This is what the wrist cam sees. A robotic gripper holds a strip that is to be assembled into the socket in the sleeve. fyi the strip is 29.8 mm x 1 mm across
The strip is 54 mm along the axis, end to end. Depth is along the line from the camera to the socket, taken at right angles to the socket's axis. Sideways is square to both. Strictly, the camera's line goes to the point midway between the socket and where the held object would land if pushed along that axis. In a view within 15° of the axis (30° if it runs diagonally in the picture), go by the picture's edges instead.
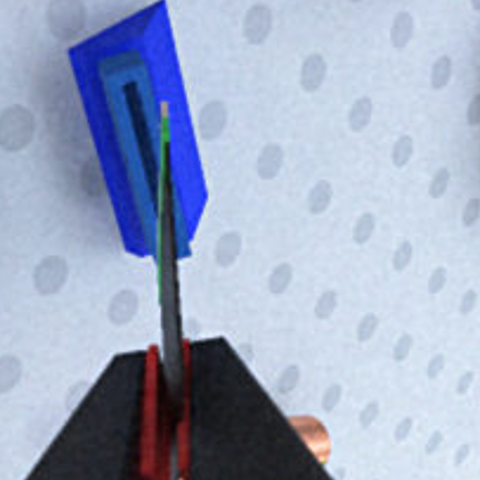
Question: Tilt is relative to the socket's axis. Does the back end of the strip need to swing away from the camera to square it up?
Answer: No

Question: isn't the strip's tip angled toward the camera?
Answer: yes

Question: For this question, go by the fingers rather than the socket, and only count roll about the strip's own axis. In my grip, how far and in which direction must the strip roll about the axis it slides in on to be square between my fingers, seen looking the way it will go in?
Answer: 13° counterclockwise

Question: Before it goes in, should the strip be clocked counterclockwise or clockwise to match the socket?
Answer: counterclockwise

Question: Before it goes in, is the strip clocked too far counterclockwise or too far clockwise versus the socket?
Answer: clockwise

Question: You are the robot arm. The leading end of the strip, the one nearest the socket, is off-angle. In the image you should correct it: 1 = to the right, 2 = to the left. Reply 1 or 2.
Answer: 2

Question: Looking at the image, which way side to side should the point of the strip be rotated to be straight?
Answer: Left

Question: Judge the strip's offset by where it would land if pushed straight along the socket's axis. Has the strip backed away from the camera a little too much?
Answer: No

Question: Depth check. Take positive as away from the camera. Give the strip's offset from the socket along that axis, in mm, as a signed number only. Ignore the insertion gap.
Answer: -3
